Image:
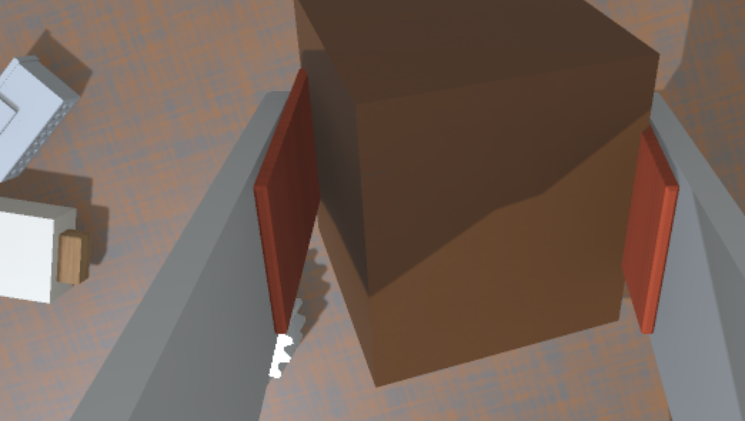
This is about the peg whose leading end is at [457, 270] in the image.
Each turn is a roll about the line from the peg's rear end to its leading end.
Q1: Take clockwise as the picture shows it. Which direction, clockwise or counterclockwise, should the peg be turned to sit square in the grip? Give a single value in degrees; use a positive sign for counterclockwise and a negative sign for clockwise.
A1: -20
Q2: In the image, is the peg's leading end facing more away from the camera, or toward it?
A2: away
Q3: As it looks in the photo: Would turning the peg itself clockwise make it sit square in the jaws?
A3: yes
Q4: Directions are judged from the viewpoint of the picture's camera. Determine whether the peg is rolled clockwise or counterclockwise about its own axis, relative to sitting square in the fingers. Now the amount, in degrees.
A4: counterclockwise, 20°
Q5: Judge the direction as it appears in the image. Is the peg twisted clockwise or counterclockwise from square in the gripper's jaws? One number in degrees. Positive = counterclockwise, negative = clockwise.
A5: 20
